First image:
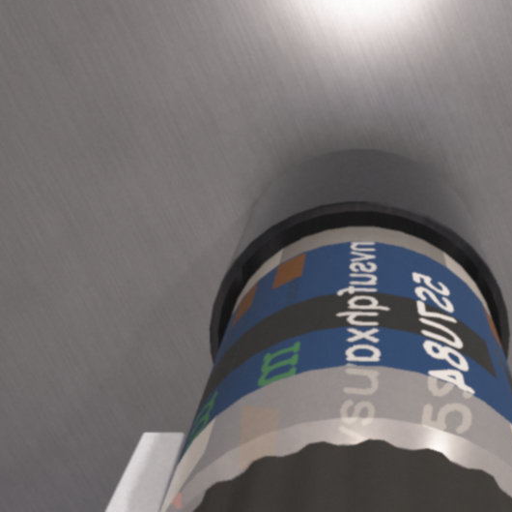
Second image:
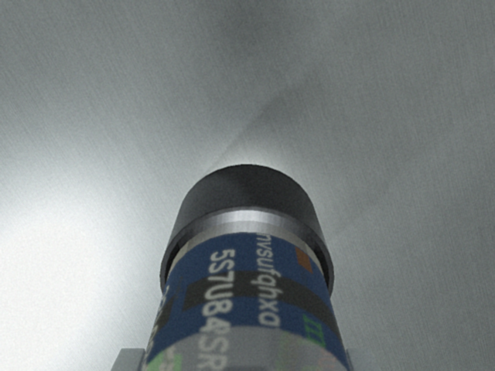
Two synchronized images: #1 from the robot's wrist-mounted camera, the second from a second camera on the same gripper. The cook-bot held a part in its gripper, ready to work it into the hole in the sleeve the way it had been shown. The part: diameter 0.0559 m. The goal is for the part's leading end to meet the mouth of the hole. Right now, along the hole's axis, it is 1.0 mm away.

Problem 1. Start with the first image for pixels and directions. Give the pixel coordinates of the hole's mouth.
(359, 344)
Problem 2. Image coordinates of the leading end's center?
(361, 346)
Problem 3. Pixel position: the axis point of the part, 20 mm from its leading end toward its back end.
(360, 405)
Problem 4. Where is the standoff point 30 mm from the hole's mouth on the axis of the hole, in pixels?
(358, 437)
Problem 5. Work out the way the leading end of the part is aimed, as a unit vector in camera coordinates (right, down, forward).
[0.00, -0.26, 0.97]
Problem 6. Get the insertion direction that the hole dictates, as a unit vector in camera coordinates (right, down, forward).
[0.00, -0.26, 0.97]
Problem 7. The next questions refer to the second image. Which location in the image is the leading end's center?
(246, 285)
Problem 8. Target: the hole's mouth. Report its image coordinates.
(246, 283)
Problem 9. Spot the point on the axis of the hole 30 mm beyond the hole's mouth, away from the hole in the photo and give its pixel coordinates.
(246, 346)
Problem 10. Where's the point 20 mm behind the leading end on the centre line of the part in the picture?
(245, 324)
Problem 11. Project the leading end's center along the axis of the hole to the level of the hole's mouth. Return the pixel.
(246, 283)
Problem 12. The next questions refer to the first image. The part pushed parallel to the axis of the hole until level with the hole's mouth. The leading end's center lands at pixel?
(361, 344)
